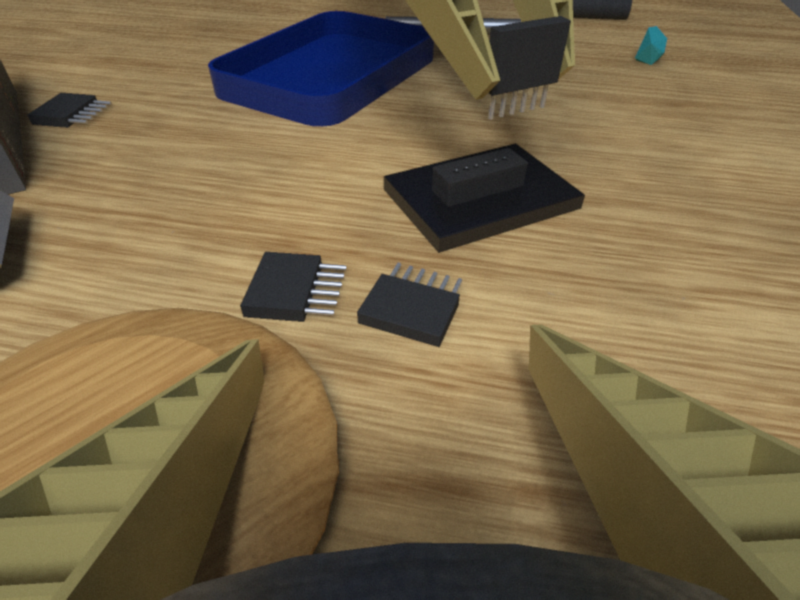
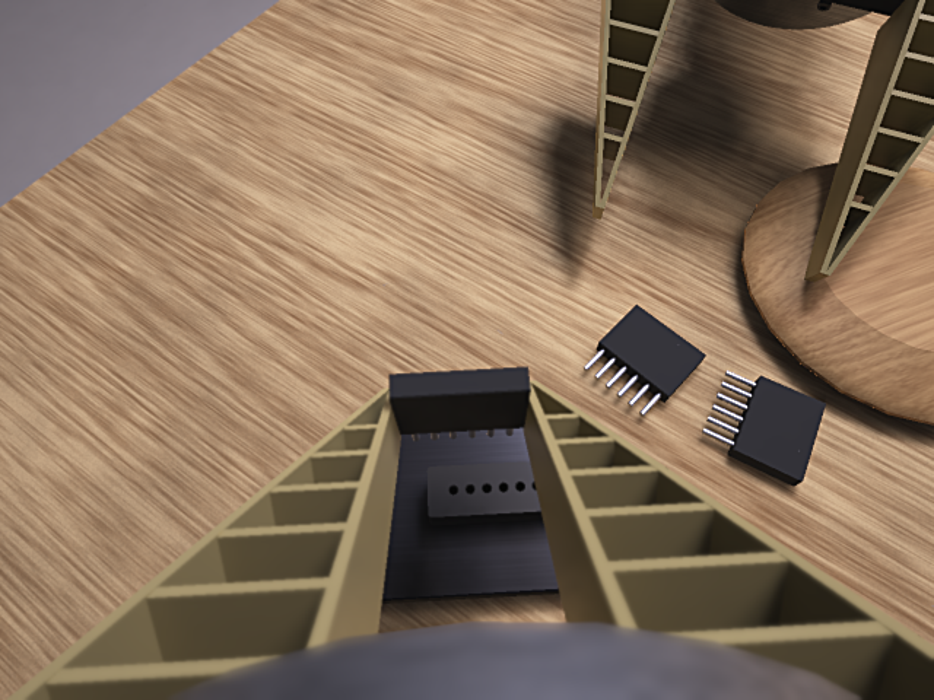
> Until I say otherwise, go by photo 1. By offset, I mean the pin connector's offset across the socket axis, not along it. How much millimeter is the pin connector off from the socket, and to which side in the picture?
11.9 mm to the right

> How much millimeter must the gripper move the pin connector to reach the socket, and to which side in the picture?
11.9 mm to the left

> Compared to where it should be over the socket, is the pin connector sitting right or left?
right

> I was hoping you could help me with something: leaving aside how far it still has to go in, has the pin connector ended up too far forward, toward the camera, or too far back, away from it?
forward

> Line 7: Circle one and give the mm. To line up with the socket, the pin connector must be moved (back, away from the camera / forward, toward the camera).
Back, away from the camera, 0.8 mm
